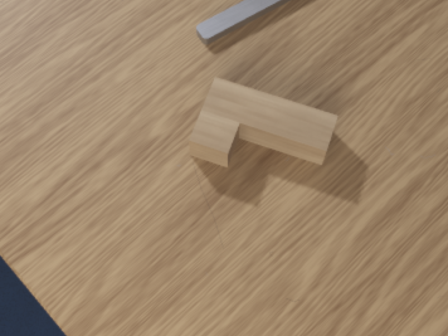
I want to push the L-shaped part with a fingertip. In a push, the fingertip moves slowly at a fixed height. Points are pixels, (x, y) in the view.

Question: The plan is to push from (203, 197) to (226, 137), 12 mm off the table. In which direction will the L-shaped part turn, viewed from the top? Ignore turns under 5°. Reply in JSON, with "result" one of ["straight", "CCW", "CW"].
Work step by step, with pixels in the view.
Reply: In the view, it goes mostly up.
The center of mass is at (256, 124).
The push's line passes left of the center of mass.
Pushing up, left of the center of mass, turns it clockwise.
Answer: {"result": "CW"}
